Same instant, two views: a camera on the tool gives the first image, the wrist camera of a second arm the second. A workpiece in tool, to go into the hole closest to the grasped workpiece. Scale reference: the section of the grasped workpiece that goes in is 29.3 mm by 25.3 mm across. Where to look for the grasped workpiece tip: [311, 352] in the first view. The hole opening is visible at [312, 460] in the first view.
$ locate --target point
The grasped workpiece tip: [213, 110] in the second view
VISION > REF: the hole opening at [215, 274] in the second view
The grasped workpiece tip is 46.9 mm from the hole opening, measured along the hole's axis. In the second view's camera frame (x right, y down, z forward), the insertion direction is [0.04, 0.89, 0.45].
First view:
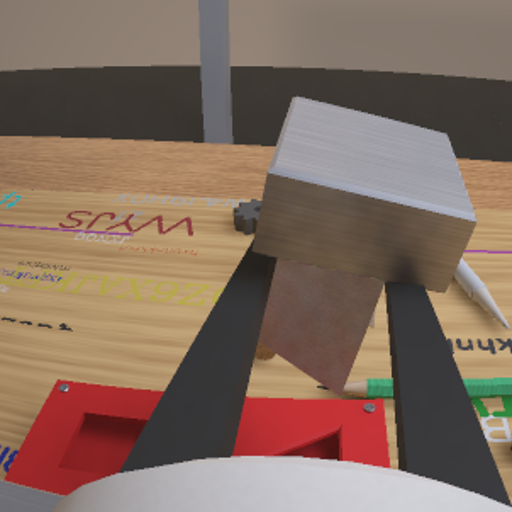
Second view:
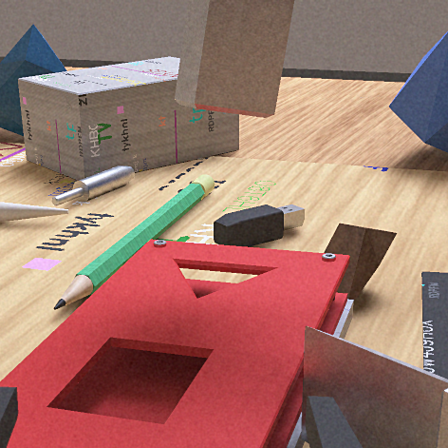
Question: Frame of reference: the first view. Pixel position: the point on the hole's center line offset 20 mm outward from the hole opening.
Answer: [312, 419]
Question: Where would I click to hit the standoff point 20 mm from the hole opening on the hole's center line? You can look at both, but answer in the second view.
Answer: [214, 207]
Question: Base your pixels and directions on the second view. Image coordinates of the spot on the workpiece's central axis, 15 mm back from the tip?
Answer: [222, 51]
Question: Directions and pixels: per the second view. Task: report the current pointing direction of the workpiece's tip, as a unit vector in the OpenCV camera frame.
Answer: [-0.14, 0.95, 0.29]
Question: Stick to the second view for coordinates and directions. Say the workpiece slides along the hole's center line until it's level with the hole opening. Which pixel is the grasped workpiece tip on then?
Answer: [215, 274]
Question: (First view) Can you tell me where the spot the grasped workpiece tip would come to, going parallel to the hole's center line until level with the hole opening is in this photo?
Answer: [312, 460]
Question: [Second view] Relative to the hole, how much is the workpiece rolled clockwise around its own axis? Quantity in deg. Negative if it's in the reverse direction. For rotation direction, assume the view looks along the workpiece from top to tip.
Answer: 2
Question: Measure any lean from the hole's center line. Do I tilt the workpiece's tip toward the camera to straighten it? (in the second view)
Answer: No.
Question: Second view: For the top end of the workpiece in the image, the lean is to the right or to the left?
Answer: right
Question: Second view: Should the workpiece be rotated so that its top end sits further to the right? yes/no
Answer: no
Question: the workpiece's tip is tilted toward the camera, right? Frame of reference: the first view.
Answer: no
